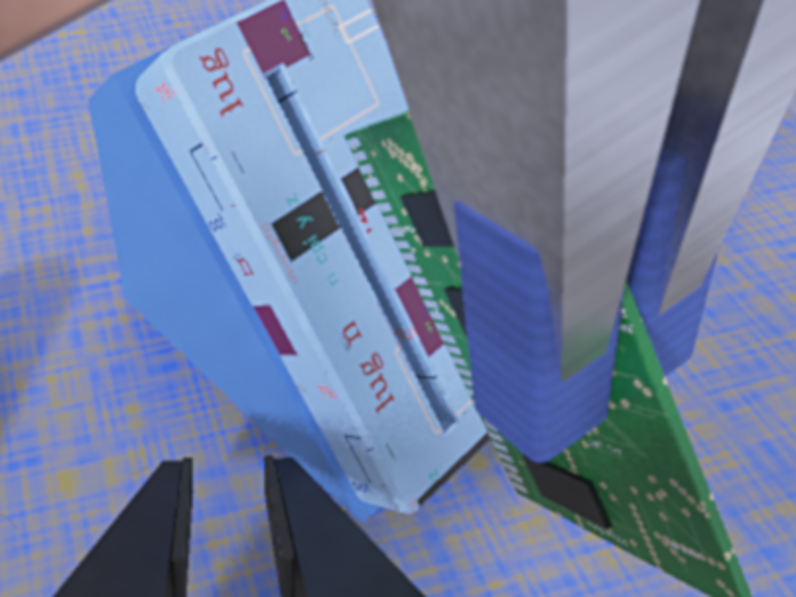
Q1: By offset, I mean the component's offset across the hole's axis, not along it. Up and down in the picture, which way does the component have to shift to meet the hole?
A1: Up
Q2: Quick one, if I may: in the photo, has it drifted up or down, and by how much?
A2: Down, 10.9 mm
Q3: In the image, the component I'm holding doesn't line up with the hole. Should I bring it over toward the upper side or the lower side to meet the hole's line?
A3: upper
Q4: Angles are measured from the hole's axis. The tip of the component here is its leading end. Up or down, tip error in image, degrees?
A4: Up 7°
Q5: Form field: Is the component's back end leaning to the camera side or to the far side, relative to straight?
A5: The back end leans 14° to the camera side.
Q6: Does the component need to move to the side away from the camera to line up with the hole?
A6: No
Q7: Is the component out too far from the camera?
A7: Yes
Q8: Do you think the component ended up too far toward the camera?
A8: No
